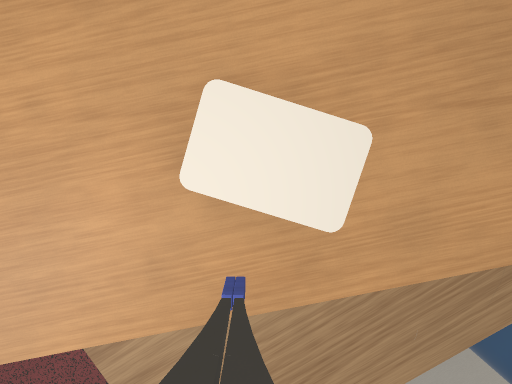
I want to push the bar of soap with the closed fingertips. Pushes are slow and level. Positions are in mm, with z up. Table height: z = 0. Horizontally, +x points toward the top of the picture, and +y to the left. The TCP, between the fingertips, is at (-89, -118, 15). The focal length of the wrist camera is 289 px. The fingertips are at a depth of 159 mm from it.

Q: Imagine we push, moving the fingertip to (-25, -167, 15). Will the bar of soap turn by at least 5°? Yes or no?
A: Yes

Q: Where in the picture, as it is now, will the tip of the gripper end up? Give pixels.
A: (329, 166)

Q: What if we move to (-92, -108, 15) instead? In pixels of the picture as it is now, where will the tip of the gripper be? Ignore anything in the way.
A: (219, 288)

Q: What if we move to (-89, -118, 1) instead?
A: (237, 273)

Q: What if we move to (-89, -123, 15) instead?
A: (245, 283)
